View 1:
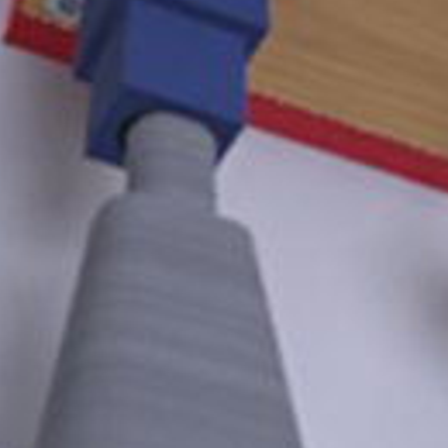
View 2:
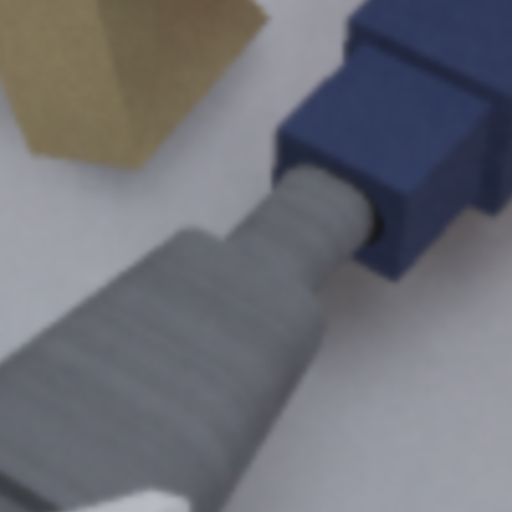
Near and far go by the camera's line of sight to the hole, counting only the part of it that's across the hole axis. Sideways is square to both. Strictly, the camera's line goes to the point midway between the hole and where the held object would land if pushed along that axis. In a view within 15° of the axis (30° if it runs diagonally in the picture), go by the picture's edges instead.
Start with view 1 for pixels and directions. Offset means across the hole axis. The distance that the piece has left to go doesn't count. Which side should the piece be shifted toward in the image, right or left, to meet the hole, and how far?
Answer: Left, 0.8 mm
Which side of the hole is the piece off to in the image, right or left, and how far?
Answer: Right, 0.8 mm
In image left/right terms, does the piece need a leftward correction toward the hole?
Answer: Yes
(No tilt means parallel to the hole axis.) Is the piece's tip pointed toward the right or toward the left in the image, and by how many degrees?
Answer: Toward the left, 2°
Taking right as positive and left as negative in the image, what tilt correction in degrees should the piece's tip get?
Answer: 2°
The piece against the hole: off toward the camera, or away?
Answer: toward the camera
